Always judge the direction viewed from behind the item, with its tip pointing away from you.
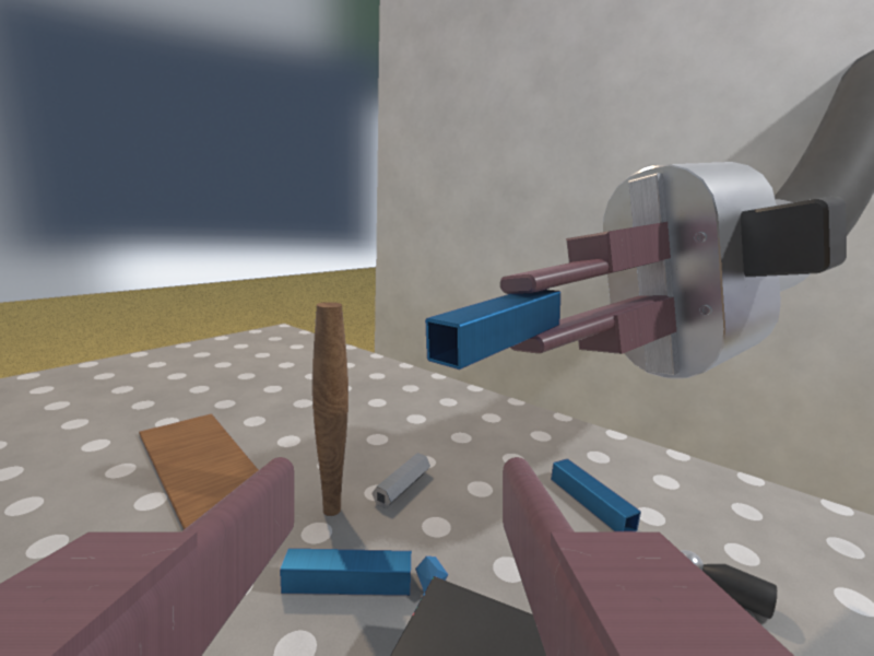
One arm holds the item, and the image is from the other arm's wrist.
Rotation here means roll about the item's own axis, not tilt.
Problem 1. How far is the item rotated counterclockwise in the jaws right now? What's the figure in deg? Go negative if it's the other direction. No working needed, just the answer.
10
